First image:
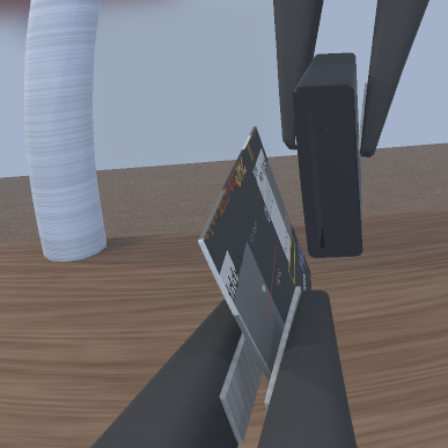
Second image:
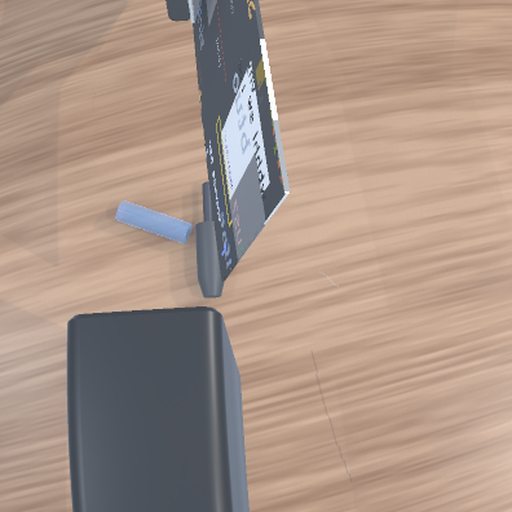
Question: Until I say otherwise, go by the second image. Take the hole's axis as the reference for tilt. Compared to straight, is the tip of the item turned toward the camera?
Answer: No
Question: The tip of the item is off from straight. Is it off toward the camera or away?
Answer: away
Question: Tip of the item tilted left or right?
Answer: Right
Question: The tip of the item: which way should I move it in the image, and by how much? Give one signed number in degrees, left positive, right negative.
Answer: 6°
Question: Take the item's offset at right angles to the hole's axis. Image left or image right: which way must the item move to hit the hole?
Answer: Image left
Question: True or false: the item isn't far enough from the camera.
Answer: True
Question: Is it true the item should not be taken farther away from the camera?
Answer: No
